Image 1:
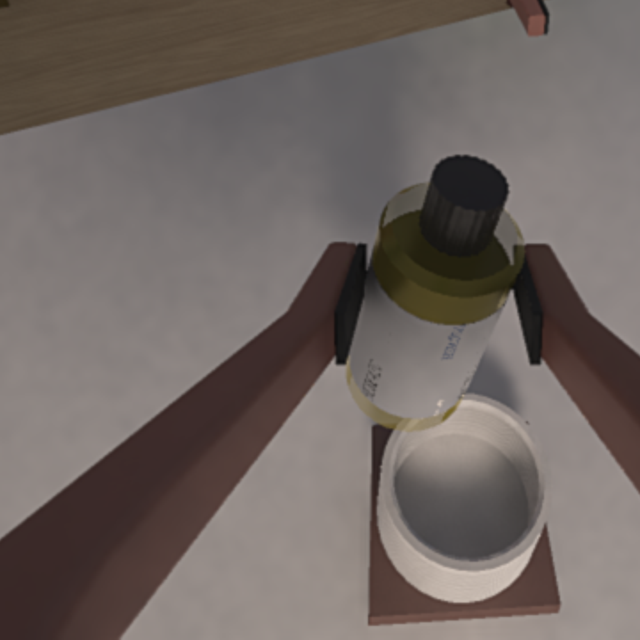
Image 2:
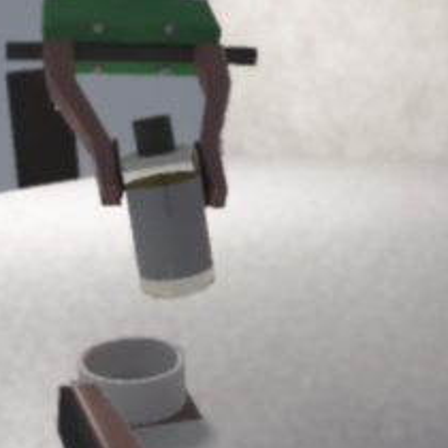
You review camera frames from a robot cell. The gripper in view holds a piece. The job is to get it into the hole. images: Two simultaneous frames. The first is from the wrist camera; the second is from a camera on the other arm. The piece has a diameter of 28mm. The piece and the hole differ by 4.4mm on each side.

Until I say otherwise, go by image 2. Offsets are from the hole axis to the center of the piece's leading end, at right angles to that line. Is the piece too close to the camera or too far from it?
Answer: Too close

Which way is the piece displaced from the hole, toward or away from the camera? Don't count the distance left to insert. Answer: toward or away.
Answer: toward

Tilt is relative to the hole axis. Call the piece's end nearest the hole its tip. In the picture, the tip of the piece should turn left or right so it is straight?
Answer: left

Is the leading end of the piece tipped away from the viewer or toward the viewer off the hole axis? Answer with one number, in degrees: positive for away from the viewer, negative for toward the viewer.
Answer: -1
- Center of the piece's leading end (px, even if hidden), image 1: [405, 375]
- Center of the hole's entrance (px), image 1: [467, 472]
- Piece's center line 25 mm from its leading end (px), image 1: [427, 310]
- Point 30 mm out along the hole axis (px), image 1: [485, 406]
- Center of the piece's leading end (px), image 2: [178, 287]
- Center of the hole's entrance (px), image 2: [131, 357]
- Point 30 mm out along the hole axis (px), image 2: [128, 285]
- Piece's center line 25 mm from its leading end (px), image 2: [168, 222]
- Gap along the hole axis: 29.7 mm
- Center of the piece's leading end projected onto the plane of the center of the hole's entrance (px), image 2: [179, 360]
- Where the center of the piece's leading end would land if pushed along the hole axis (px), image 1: [396, 442]

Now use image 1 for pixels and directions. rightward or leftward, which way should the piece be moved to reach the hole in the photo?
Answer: rightward
